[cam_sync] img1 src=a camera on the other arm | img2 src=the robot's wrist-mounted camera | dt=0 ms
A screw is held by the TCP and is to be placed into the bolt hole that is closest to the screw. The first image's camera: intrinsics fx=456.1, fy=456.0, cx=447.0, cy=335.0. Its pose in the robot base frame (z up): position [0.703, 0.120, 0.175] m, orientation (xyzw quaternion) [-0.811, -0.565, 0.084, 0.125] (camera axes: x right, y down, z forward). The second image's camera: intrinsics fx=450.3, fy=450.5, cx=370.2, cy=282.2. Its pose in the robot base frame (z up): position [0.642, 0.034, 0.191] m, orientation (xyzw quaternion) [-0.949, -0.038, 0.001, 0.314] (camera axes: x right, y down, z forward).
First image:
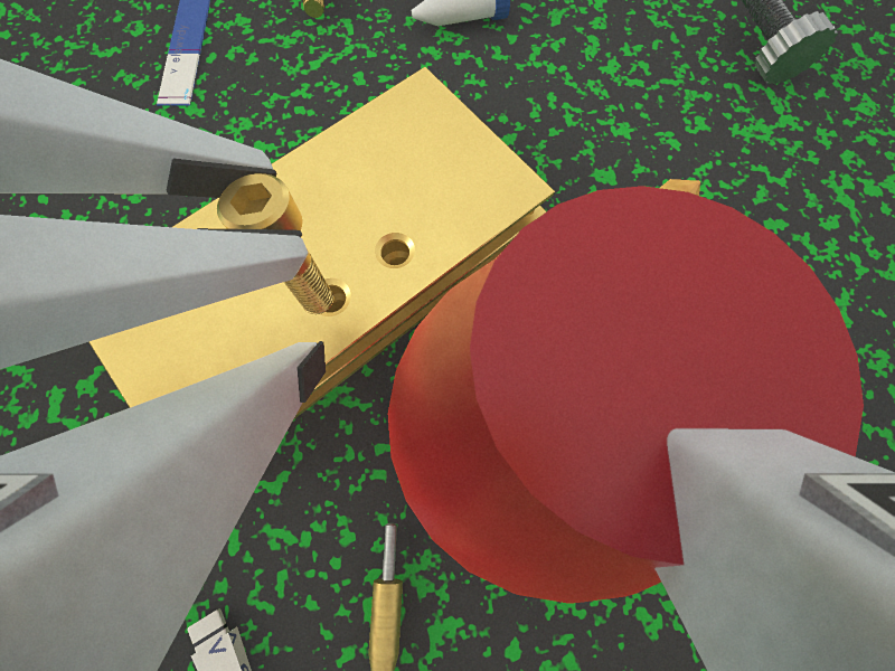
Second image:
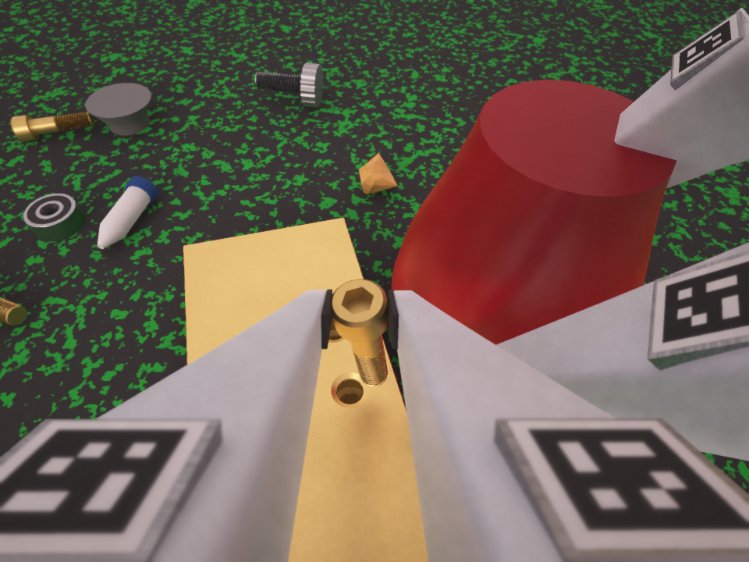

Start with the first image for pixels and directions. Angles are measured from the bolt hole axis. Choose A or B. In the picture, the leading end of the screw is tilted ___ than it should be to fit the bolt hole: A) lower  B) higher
A
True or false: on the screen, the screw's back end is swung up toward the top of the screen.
True
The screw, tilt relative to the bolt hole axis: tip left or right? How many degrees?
right, 3°
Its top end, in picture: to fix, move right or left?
right
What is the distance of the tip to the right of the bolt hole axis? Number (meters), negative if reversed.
0.0016
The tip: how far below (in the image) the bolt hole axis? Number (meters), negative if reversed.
0.0088
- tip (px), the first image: (318, 300)
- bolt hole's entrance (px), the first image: (330, 297)
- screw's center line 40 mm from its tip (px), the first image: (262, 215)
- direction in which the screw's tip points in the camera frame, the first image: [0.05, 0.40, 0.92]
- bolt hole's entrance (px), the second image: (349, 389)
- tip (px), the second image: (373, 373)
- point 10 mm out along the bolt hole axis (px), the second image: (349, 378)
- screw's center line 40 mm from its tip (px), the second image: (360, 311)
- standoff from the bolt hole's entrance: 0.0187 m
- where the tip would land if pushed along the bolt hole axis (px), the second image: (372, 395)
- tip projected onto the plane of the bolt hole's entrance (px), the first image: (332, 320)
